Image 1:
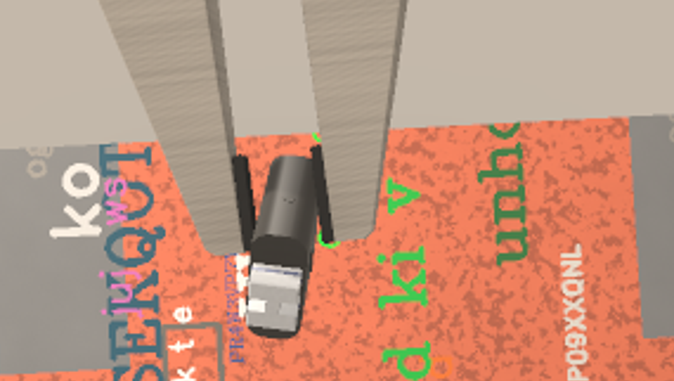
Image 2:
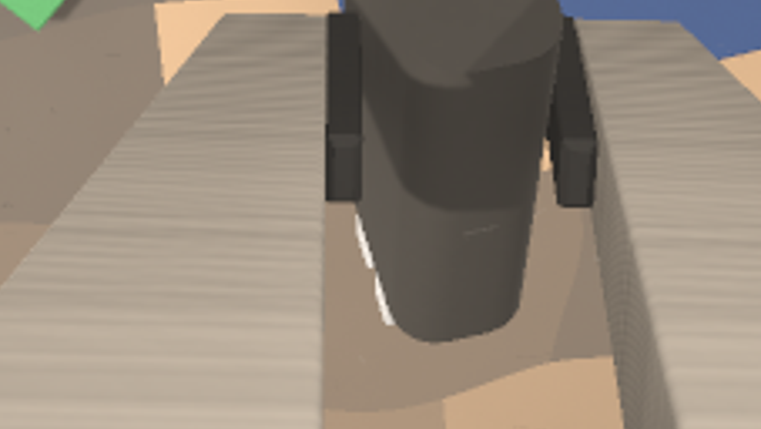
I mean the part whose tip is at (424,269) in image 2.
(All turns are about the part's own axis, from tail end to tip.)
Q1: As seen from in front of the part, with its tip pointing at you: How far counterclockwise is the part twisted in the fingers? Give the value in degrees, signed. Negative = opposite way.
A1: -16
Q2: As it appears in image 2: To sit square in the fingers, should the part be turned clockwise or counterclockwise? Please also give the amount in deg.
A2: Clockwise, 16°
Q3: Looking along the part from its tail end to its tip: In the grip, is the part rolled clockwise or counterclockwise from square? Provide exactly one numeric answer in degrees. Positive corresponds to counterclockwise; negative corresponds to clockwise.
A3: 16
